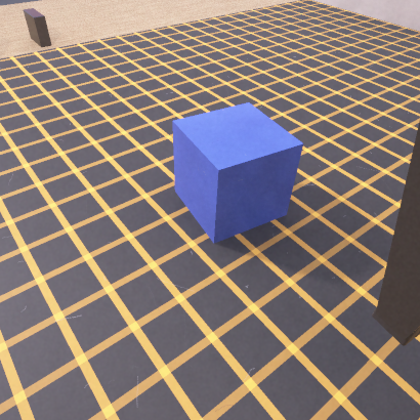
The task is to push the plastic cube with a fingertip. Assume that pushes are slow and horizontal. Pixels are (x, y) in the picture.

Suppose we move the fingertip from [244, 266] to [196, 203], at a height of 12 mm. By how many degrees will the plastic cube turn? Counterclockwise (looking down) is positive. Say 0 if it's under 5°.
-34
